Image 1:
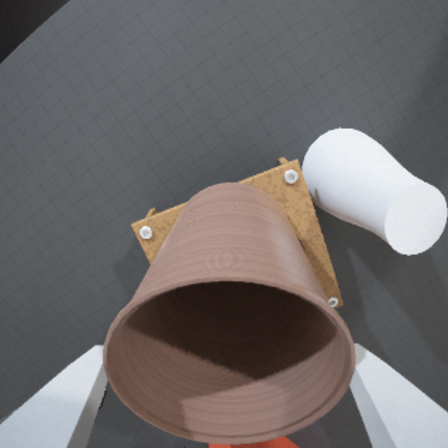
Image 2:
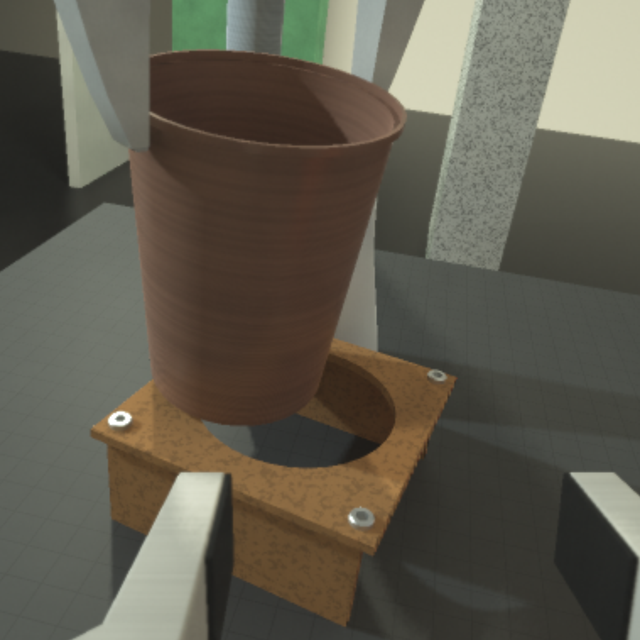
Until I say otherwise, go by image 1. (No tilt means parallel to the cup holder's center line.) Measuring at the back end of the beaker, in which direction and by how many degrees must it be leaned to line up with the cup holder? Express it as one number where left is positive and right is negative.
-4°
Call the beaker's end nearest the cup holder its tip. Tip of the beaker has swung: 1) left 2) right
2
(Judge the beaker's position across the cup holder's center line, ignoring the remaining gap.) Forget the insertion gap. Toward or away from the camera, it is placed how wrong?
Too much toward the camera
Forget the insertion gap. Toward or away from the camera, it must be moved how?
Away from the camera
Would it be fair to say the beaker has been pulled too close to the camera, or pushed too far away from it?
pulled
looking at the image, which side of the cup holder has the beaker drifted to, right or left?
left
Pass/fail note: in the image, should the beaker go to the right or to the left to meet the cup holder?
To the right
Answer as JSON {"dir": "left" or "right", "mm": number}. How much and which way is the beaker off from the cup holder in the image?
{"dir": "left", "mm": 4.1}
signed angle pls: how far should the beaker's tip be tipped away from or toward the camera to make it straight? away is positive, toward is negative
+6°
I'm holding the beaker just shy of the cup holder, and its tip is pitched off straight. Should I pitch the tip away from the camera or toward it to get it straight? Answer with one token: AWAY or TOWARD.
AWAY
